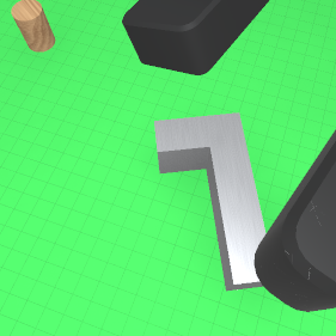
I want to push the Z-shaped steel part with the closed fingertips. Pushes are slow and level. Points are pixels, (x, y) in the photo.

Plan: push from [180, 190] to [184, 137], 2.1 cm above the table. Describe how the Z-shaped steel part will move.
It slides, and turns clockwise by about 15° (seen from above).
